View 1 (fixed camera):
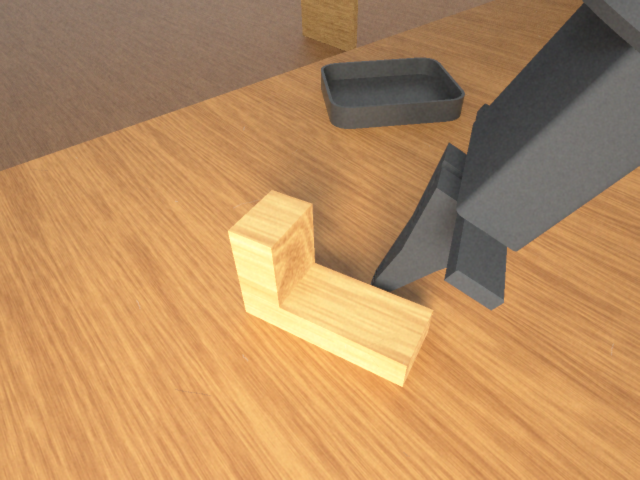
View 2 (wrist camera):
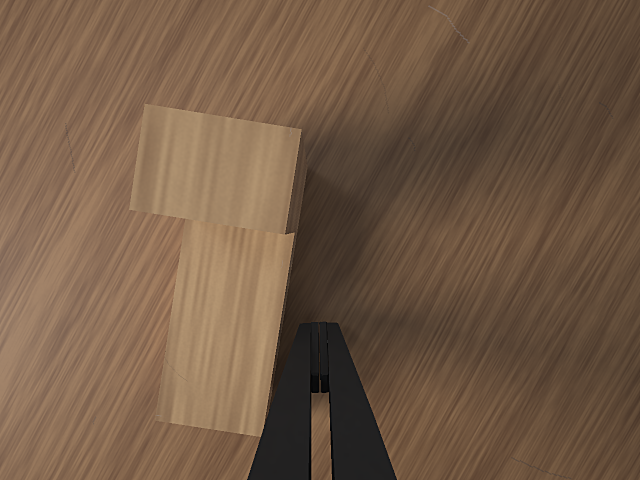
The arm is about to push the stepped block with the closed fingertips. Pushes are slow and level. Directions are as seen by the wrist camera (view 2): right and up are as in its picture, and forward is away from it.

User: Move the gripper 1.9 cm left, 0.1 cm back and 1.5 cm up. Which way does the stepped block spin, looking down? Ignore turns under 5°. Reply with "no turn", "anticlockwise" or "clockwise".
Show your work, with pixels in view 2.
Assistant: The push goes from (319, 330) to (259, 282).
In view 2, it goes mostly left.
The center of mass is at (234, 252). Projected to the push's height, it's at (242, 250).
The push's line passes below the center of mass.
Pushing left, below the center of mass, turns it clockwise.
Answer: clockwise

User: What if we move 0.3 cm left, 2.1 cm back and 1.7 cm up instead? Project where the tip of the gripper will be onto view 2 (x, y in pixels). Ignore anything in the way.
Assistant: (309, 283)

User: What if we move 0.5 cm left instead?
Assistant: (301, 330)

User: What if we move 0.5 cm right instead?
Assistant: (335, 330)
